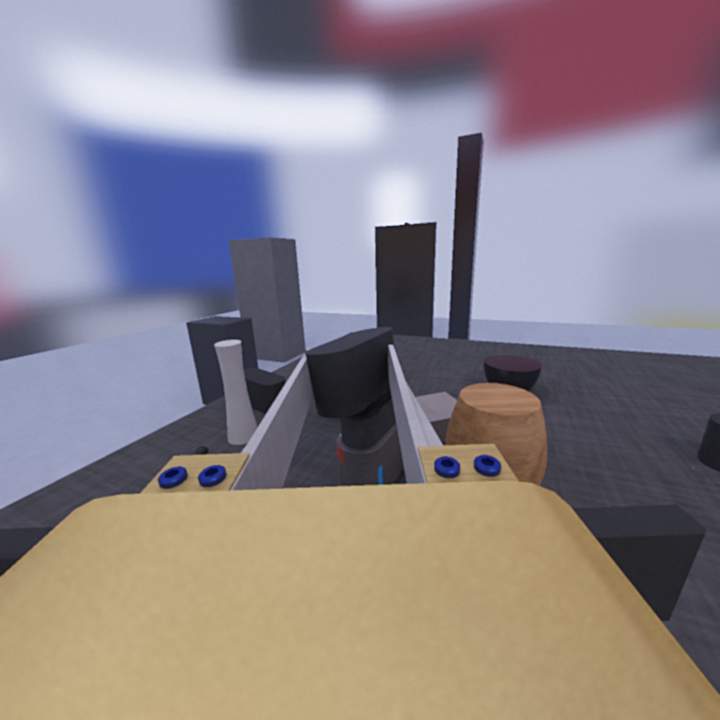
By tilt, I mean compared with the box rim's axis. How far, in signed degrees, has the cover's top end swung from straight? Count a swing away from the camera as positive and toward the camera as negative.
+4°
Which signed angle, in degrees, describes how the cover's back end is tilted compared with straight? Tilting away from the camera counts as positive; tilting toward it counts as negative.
+4°
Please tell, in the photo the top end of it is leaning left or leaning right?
left
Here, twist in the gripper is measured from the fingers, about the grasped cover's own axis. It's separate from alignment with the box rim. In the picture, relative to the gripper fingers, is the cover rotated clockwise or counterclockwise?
It's rotated clockwise.
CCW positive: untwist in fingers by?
+31°
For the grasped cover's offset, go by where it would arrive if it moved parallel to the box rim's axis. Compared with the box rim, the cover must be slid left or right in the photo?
Right
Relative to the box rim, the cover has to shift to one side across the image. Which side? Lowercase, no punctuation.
right
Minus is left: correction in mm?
7.2 mm
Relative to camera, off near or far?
Near
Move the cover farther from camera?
Yes
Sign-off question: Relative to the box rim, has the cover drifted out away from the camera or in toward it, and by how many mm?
In toward the camera, 12.9 mm
